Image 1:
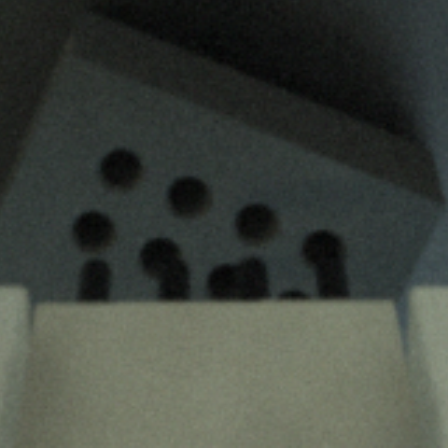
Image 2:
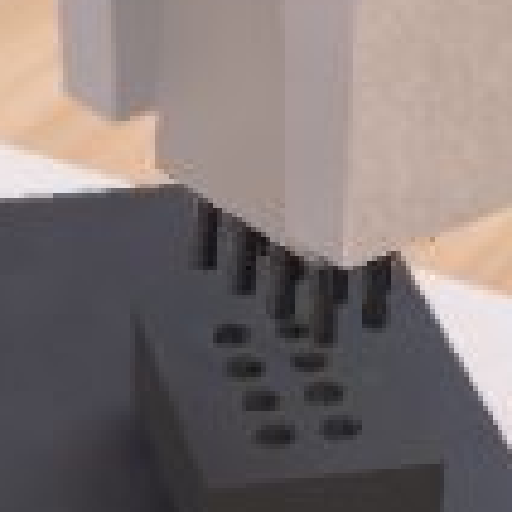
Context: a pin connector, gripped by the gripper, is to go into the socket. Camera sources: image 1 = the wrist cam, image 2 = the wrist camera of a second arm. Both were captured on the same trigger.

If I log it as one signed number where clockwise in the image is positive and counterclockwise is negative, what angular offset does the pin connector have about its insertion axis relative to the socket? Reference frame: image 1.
-23°
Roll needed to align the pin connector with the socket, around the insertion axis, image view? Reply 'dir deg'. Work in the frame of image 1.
cw 23
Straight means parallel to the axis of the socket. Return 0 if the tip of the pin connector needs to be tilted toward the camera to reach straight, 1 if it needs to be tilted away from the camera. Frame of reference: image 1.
1
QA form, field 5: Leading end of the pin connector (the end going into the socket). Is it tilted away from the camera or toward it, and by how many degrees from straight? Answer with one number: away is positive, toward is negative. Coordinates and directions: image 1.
-3°
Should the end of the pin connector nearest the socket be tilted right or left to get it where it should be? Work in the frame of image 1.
right
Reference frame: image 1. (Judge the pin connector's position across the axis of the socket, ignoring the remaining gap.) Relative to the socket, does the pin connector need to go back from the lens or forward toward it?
Forward toward the lens, 1 mm.
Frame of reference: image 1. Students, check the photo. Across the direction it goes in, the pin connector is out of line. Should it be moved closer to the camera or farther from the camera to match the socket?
Closer
